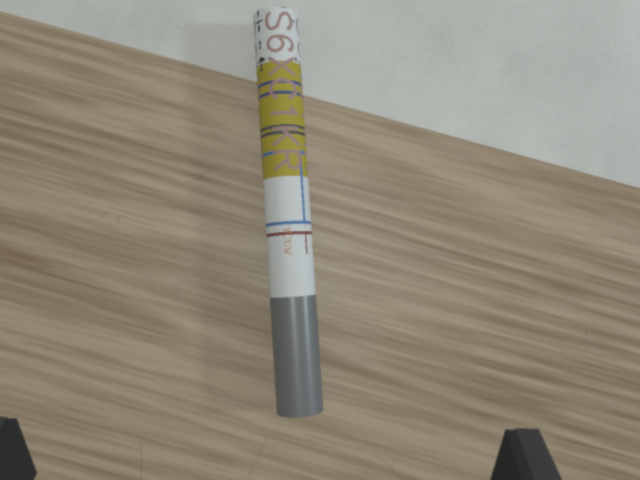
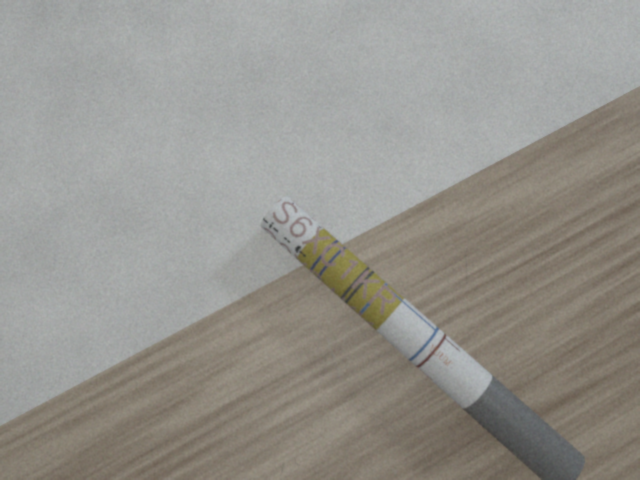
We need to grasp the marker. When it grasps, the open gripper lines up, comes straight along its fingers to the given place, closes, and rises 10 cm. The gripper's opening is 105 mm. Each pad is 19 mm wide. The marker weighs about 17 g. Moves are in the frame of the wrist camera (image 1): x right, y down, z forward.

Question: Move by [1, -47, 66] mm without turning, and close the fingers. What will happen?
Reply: It's held firmly, and lifts cleanly.

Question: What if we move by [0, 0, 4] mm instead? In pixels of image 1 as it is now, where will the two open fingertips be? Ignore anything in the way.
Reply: [36, 439] and [491, 449]
